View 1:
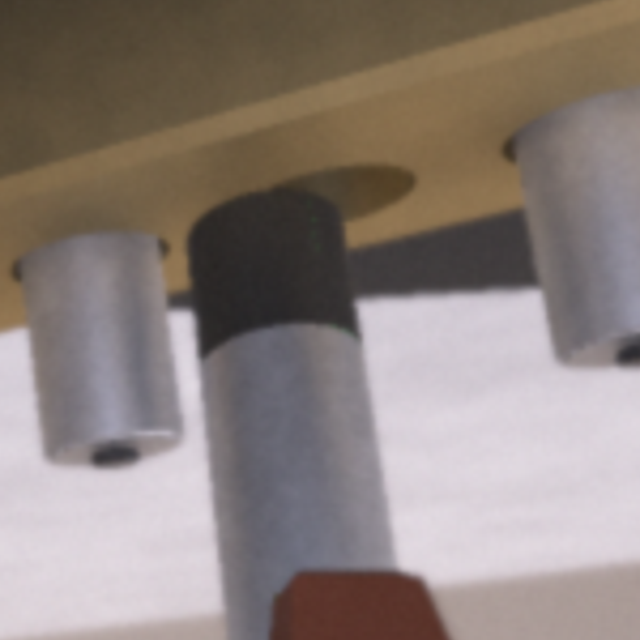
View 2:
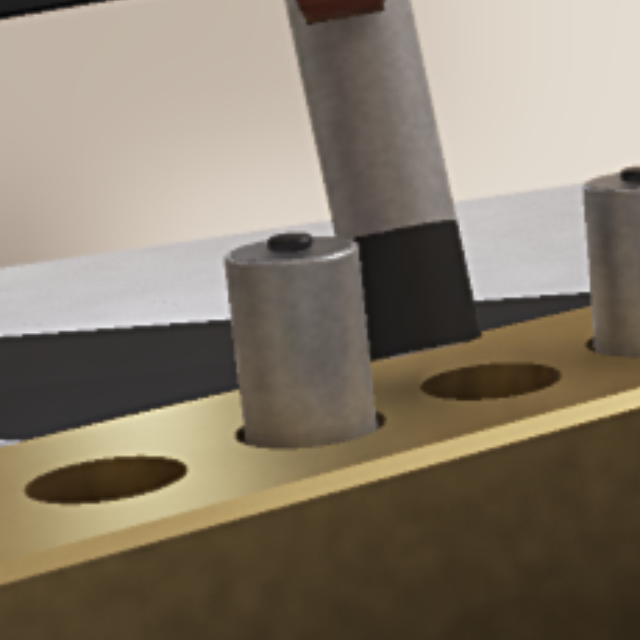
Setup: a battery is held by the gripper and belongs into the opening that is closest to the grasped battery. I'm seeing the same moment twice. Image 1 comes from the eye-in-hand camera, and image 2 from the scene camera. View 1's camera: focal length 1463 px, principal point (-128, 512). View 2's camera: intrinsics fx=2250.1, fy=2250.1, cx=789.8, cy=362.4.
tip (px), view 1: (263, 232)
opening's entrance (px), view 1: (325, 200)
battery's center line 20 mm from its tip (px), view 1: (288, 422)
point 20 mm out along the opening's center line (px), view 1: (358, 402)
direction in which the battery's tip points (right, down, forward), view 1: [0.00, -0.91, 0.41]
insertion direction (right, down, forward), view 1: [-0.10, -0.98, 0.17]
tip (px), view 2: (422, 351)
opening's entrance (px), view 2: (491, 380)
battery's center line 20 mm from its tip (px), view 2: (387, 184)
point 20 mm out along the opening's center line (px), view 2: (476, 213)
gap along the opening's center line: 3.6 mm
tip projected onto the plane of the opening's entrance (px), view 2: (425, 381)
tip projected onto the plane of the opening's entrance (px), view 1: (257, 195)

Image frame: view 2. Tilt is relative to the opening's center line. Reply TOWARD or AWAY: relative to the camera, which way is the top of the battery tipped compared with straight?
AWAY

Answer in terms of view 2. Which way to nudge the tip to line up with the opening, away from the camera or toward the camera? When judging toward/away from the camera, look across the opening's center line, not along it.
toward

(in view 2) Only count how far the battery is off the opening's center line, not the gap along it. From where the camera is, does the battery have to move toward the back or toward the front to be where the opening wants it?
front

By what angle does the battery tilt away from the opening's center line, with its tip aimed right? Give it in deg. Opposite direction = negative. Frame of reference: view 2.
7

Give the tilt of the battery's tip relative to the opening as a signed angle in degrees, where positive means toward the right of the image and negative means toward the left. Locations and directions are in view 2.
+7°

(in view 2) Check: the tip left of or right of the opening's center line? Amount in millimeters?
left, 7.6 mm

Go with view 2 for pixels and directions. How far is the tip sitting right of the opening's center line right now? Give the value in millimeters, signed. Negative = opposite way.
-7.6

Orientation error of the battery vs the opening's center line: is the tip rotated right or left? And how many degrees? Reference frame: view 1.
right, 1°
